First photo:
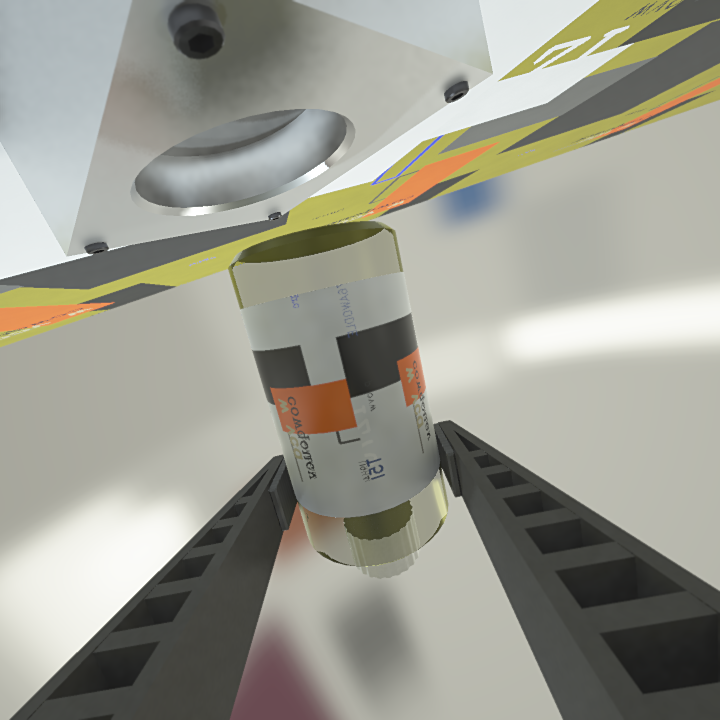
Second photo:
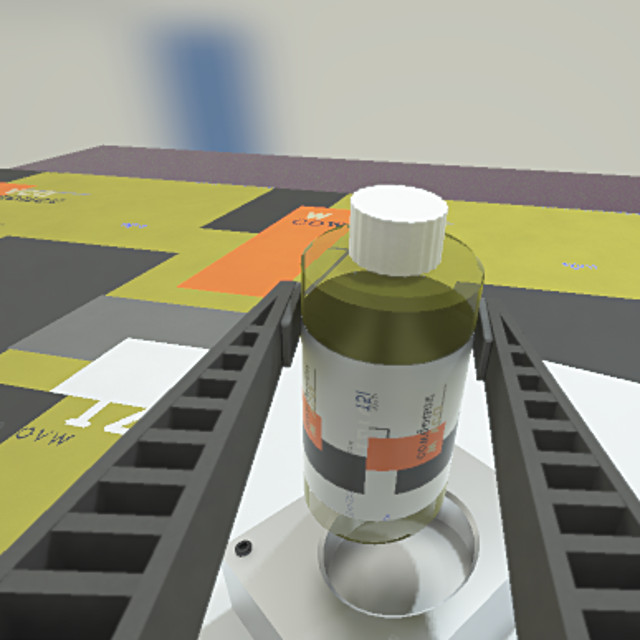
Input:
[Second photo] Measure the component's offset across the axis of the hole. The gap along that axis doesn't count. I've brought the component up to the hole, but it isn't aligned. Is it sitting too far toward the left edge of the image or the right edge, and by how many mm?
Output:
The left edge, 5.9 mm
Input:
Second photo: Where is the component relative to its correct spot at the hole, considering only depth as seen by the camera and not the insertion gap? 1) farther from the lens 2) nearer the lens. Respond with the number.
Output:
1
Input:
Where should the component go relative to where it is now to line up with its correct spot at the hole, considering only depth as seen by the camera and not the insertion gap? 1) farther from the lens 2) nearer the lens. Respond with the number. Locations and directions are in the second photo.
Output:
2
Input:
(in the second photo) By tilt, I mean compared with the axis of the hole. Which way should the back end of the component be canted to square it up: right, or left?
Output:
It should be canted left.
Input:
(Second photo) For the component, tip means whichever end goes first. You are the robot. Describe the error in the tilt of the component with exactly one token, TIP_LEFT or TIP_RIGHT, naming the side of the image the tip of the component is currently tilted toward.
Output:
TIP_LEFT
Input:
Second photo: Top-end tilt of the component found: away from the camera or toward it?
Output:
The top end is tilted 5° toward the camera.
